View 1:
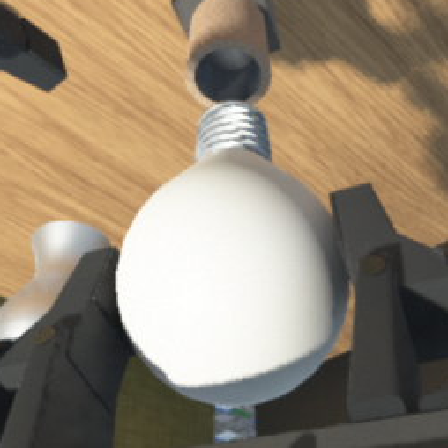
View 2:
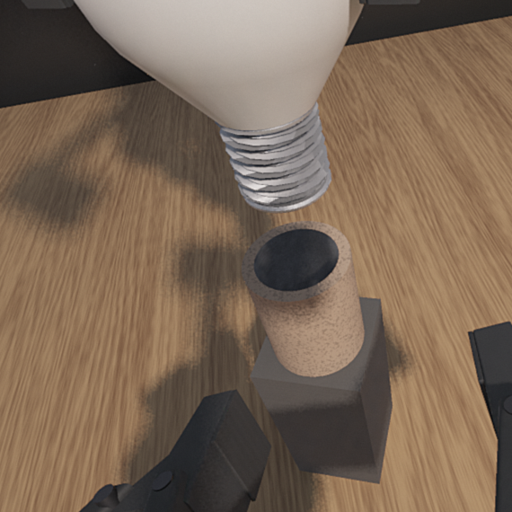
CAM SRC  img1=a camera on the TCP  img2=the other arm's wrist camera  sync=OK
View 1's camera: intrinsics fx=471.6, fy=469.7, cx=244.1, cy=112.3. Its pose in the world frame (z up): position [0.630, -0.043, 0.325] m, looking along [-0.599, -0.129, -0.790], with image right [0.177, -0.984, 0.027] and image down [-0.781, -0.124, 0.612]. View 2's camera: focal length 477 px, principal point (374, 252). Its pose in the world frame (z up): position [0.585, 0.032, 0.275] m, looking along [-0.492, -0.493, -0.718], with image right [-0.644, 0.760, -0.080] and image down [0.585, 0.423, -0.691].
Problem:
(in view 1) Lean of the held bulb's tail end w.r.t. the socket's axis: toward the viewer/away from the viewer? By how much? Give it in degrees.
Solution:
0°
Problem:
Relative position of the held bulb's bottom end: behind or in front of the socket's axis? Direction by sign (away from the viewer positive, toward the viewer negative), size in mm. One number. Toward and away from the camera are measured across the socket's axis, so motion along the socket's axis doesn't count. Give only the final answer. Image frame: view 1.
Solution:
6
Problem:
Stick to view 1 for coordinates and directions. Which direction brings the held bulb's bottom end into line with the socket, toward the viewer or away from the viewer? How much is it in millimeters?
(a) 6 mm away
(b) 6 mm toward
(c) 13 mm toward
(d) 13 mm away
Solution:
b
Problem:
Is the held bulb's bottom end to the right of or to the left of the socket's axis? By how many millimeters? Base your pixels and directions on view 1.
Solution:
2 mm right
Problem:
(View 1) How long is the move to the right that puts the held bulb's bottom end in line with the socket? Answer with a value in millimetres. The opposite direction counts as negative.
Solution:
-2
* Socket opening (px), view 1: (228, 77)
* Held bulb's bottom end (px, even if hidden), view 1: (232, 127)
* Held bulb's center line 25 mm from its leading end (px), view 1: (233, 176)
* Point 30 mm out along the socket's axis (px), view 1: (227, 125)
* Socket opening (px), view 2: (296, 258)
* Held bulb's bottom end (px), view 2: (287, 185)
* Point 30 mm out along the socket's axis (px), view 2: (274, 181)
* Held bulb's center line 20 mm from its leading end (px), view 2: (270, 123)
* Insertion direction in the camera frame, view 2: [0.08, 0.69, 0.72]
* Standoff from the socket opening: 24 mm
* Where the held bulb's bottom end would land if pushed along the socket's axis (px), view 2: (302, 244)
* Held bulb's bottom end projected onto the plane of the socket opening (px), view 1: (232, 89)
